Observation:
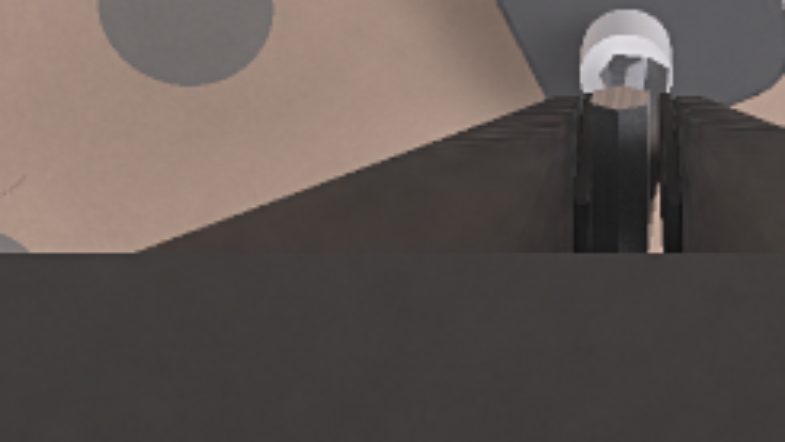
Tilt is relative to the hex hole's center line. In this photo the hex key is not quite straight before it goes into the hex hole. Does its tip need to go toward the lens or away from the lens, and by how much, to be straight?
Toward the lens, 3°
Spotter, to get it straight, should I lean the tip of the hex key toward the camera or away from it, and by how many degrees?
Toward the camera, 3°
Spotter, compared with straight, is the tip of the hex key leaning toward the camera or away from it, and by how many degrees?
Away from the camera, 3°
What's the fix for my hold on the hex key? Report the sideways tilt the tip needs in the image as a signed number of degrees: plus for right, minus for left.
-4°
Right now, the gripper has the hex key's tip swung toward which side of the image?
Right
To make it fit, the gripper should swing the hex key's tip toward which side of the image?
Left
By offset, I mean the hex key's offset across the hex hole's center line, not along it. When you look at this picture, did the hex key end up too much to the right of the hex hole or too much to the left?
right
